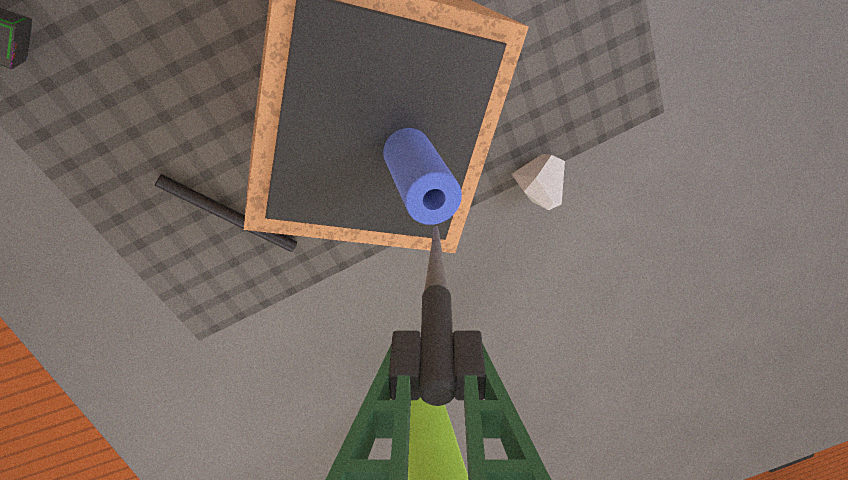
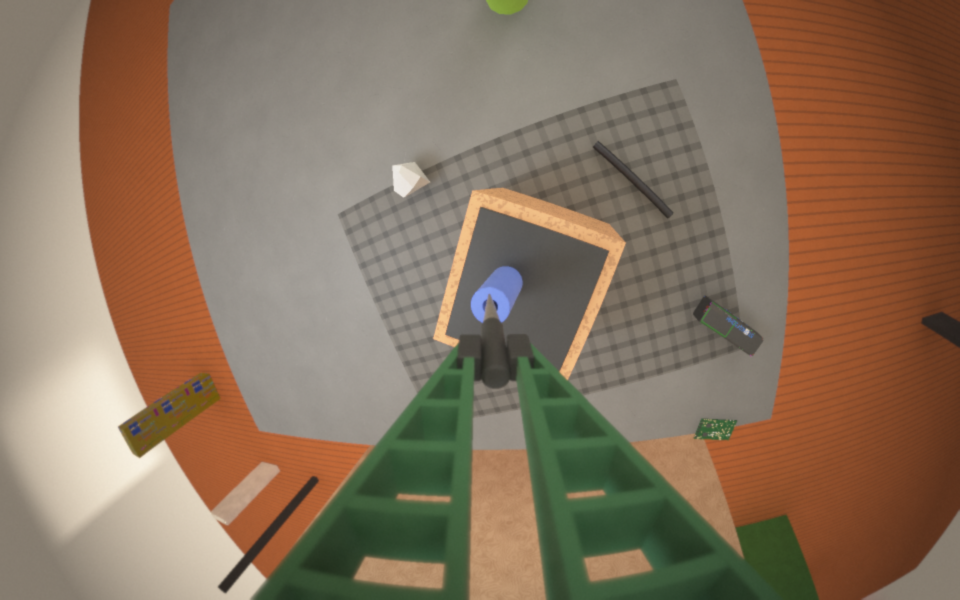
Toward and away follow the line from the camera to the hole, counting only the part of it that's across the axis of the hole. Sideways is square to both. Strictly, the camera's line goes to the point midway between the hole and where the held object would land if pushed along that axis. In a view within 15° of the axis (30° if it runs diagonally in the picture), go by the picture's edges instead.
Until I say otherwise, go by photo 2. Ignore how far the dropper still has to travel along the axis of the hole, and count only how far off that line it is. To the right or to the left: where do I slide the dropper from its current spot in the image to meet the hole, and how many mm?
To the left, 0.9 mm
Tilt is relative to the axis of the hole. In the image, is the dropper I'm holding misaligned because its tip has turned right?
No
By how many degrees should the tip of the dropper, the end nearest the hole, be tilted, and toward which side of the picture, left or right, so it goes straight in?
14° to the right
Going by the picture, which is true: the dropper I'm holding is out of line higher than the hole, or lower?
higher
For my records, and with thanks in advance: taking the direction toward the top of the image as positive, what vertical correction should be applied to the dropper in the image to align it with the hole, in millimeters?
-8.9 mm
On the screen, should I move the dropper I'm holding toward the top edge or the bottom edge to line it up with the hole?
bottom
